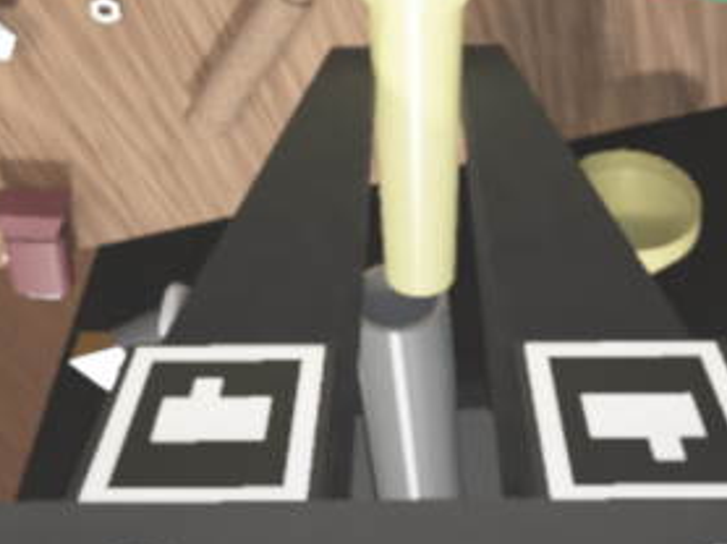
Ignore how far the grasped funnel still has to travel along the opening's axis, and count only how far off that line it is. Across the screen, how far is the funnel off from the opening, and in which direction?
4.3 mm to the right

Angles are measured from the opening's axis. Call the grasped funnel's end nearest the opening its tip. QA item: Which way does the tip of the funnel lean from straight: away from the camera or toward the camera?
The tip leans 5° toward the camera.

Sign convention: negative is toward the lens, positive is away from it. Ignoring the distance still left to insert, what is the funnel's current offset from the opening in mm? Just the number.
-7.9

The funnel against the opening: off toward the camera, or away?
toward the camera

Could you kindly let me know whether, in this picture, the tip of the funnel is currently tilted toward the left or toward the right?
The tip is tilted toward the left.

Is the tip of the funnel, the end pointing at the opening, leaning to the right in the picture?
No

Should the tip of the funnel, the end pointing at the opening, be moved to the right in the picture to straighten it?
Yes
